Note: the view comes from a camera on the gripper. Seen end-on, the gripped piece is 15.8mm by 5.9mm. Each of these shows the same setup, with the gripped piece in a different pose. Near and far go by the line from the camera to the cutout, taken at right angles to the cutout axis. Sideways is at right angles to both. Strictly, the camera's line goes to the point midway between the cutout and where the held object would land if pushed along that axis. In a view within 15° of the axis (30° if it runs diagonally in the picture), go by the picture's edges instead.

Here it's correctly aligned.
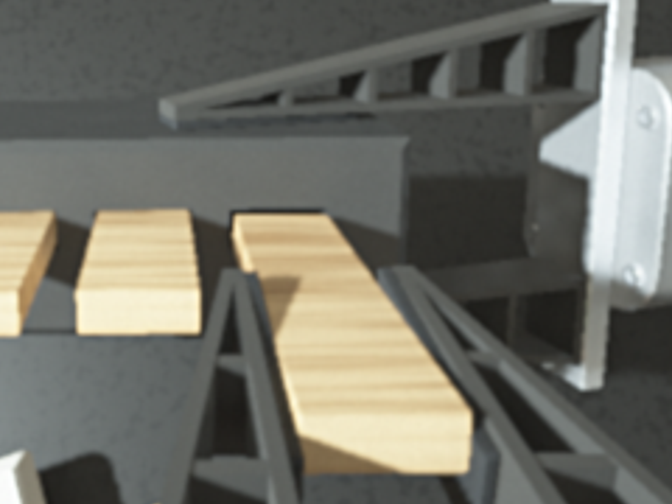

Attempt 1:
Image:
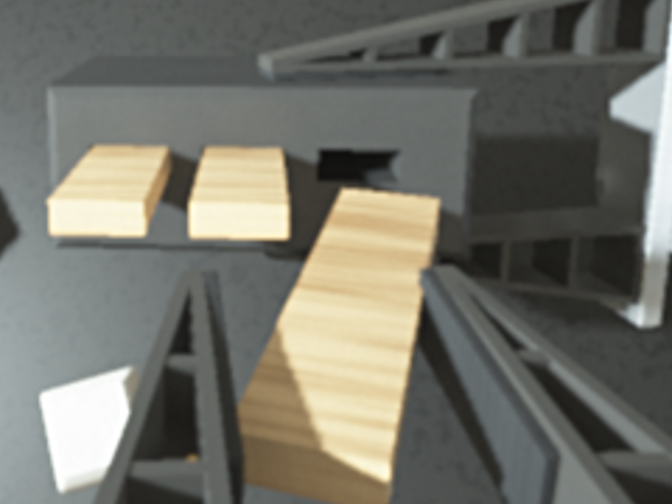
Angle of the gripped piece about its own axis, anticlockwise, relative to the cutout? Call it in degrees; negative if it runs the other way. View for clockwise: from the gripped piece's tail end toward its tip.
0
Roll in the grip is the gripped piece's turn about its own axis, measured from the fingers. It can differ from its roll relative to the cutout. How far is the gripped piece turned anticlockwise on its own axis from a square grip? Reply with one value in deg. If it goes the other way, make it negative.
+1

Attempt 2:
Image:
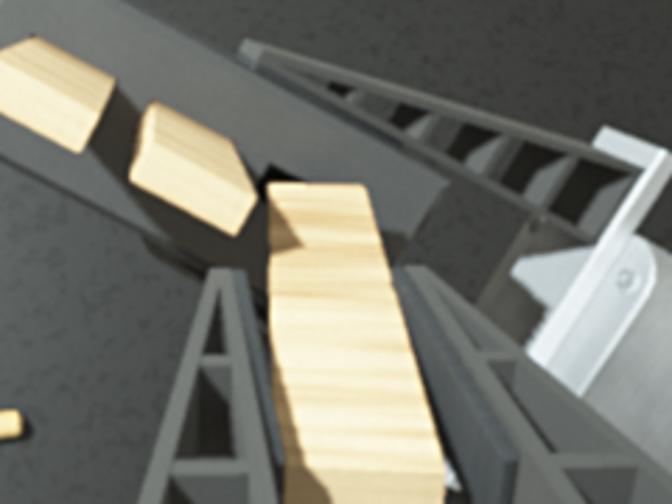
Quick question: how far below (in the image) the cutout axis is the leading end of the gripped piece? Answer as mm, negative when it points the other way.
-1.7
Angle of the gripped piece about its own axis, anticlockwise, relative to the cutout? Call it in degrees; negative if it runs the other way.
+29
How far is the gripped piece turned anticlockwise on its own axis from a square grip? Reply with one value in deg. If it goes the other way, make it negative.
+1
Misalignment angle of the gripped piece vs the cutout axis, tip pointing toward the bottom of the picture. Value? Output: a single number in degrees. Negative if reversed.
-9

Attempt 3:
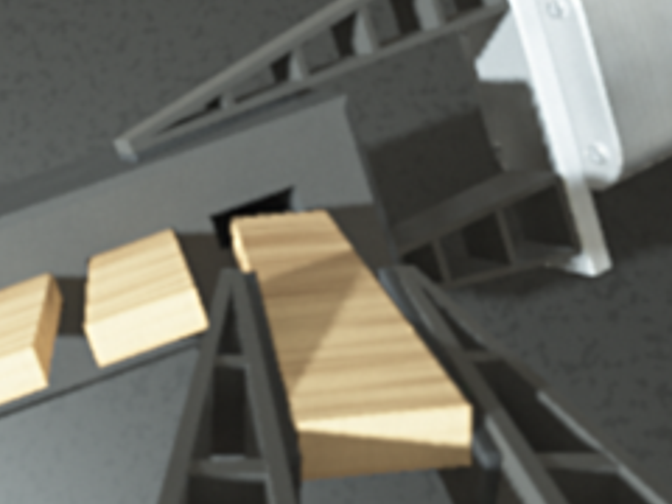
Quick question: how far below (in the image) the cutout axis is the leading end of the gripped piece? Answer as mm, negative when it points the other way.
+0.6
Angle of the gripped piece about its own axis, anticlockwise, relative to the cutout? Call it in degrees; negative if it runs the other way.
-13
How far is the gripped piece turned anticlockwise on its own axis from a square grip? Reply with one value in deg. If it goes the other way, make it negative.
+5
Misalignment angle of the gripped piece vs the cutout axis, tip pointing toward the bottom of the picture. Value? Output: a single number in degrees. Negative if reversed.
-5
